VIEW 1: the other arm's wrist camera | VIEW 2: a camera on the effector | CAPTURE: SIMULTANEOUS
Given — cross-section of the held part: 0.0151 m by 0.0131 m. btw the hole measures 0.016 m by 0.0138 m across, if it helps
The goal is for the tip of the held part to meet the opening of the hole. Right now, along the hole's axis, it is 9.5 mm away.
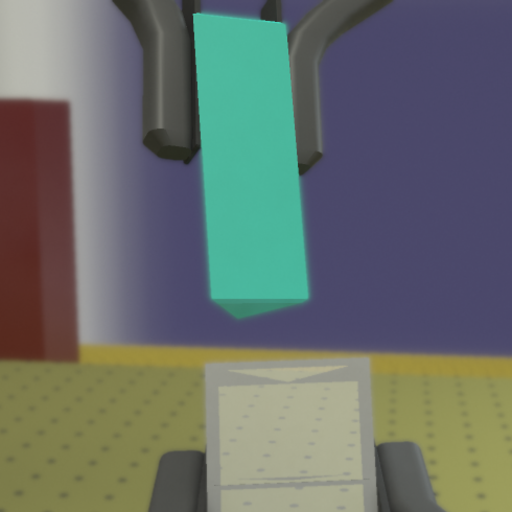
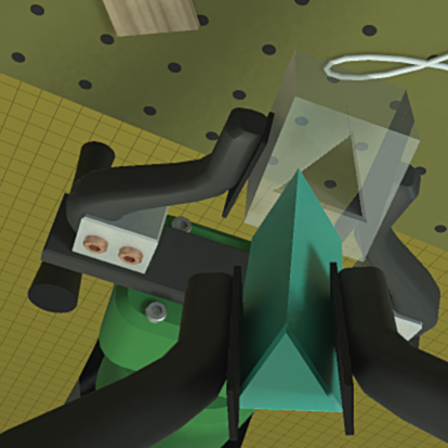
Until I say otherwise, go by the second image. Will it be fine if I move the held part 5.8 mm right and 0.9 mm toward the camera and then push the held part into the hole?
No. Tilt the held part's rear end 2° right, pivoting on its tip. Turn it 20° clockwise, as seen from its rear end. Then make that move, and guide it straight in.
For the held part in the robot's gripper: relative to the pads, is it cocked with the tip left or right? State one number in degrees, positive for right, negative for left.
4
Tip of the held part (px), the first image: (252, 308)
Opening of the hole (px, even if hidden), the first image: (287, 372)
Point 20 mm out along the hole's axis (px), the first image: (283, 245)
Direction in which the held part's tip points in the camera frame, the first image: [0.08, 0.98, -0.20]
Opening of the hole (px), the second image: (330, 182)
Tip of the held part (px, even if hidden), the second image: (297, 214)
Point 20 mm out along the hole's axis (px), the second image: (334, 239)
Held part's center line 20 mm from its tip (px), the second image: (293, 276)
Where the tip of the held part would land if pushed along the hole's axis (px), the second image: (297, 188)
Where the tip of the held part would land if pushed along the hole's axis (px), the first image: (254, 371)
